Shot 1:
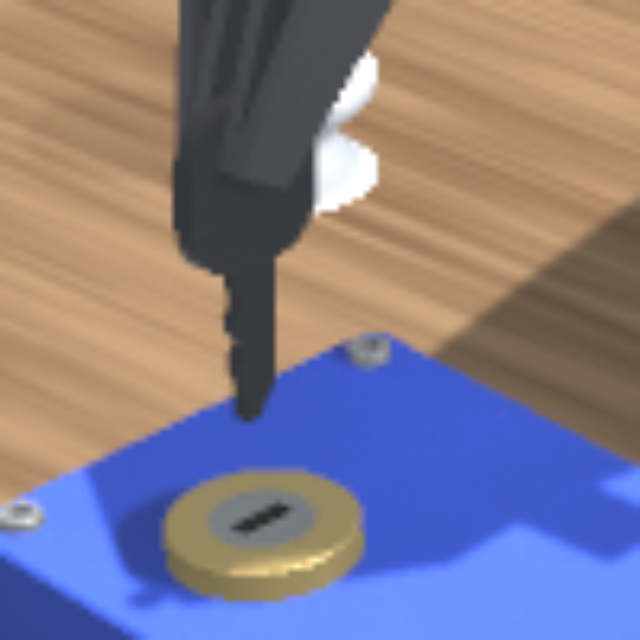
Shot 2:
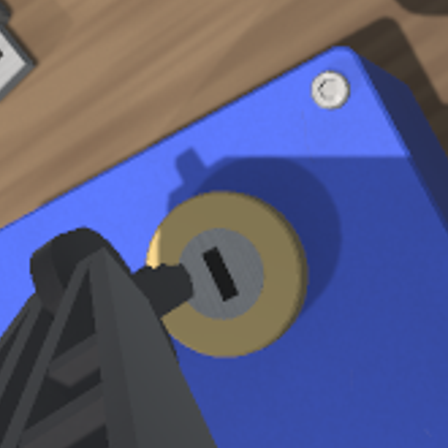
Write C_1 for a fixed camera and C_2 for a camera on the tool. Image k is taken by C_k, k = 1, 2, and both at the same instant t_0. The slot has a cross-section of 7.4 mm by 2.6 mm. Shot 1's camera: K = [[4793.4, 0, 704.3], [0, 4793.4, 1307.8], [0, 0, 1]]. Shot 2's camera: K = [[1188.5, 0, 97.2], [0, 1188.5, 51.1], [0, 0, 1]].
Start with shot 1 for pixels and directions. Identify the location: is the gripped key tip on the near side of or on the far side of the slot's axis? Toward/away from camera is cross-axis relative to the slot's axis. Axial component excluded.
near side
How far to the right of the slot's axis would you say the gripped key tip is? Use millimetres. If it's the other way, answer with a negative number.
0
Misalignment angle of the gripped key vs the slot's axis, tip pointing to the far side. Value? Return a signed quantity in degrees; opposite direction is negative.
-4
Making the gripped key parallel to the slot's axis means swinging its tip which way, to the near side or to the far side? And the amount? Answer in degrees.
far side, 4°
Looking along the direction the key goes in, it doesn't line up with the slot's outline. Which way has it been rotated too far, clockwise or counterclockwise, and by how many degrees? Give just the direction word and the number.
counterclockwise 6
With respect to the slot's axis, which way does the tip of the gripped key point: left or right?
left
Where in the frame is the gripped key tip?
(247, 417)
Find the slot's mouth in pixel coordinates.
(261, 518)
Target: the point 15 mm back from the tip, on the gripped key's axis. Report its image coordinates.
(246, 294)
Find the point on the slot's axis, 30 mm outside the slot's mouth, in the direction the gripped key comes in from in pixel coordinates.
(236, 286)
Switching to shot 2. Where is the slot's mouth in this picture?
(220, 273)
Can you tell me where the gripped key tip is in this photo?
(181, 273)
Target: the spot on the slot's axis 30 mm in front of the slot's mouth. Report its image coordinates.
(144, 285)
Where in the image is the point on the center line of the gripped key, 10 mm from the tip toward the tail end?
(158, 286)
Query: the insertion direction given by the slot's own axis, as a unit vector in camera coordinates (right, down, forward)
[0.39, 0.12, 0.91]
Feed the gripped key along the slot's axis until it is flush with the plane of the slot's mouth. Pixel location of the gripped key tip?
(213, 269)
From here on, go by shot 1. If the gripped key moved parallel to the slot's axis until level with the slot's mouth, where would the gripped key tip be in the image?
(258, 524)
